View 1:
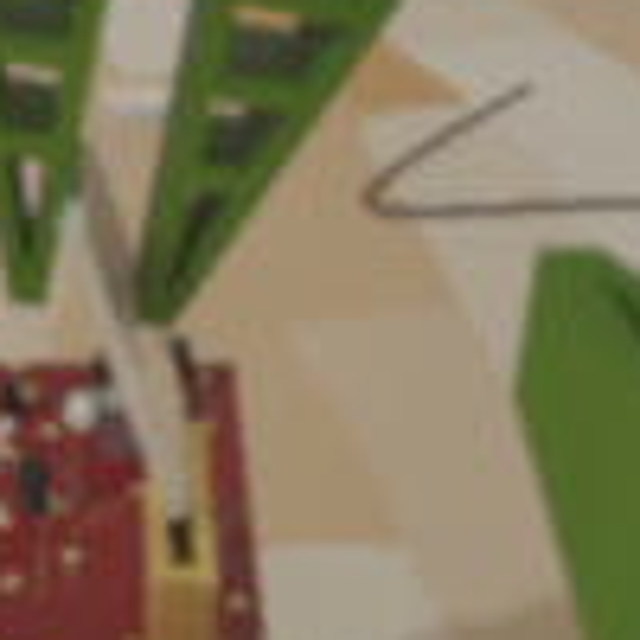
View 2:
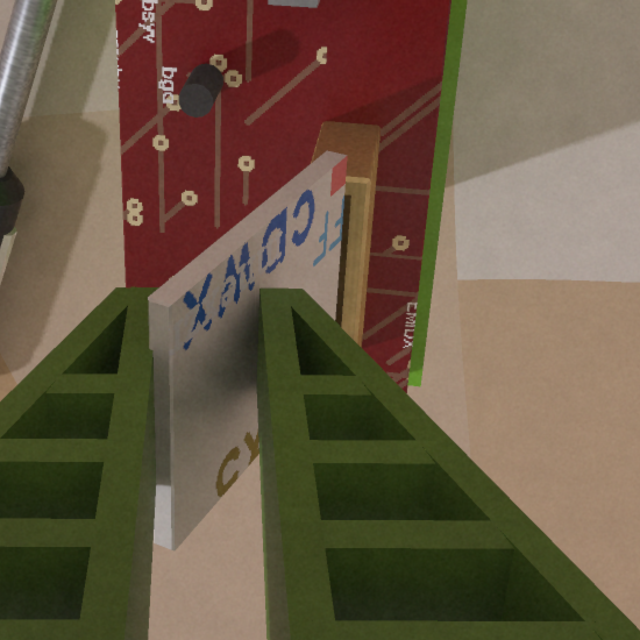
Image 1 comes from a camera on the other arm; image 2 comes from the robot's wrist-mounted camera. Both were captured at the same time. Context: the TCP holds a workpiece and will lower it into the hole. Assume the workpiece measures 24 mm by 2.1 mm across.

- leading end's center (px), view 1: x=176, y=451
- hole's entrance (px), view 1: x=179, y=492
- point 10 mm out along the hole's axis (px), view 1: x=181, y=407
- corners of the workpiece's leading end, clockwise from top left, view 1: x=164, y=394, x=183, y=389, x=190, y=515, x=169, y=521
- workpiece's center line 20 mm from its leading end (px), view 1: x=114, y=285
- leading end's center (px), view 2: x=330, y=265
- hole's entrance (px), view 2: x=330, y=303
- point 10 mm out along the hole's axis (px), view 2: x=319, y=356
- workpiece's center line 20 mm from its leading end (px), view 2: x=233, y=361
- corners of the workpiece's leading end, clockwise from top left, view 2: x=327, y=149, x=348, y=154, x=332, y=369, x=314, y=364
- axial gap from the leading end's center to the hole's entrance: 1.5 mm
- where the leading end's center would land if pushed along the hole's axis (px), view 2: x=331, y=257
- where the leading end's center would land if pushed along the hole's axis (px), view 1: x=176, y=464
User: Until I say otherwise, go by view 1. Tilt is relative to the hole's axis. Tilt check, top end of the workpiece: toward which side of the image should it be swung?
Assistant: Right
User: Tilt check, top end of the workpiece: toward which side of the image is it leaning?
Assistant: Left
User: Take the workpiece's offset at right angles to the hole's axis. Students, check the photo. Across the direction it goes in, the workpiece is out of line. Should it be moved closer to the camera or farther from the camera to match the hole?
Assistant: Closer
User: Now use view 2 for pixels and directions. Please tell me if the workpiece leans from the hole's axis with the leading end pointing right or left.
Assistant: right
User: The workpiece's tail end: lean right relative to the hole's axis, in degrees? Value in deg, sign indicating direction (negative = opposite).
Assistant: -19
